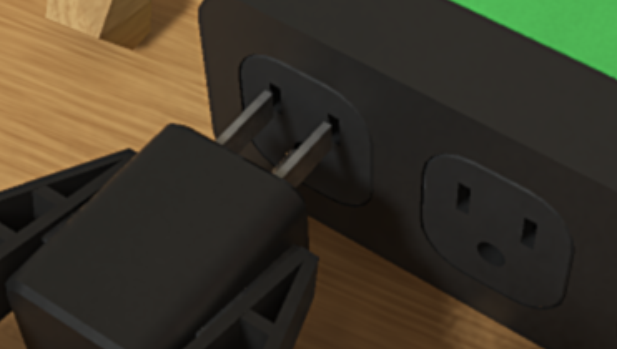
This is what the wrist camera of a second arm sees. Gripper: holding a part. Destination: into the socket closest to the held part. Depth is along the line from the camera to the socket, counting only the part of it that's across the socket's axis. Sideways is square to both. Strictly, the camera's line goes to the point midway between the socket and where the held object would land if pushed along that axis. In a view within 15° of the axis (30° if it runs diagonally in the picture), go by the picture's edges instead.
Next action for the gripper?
It's lined up and straight, so guide it straight in.

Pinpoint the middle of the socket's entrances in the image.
(305, 133)

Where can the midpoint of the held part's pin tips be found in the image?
(300, 136)

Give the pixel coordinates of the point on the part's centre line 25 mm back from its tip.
(213, 229)

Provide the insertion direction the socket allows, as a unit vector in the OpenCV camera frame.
[0.58, -0.65, 0.49]

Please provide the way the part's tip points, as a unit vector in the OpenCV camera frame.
[0.58, -0.65, 0.49]

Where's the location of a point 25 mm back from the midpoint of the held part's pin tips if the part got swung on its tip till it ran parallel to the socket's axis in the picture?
(213, 229)

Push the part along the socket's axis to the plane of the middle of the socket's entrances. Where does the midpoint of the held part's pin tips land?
(305, 131)
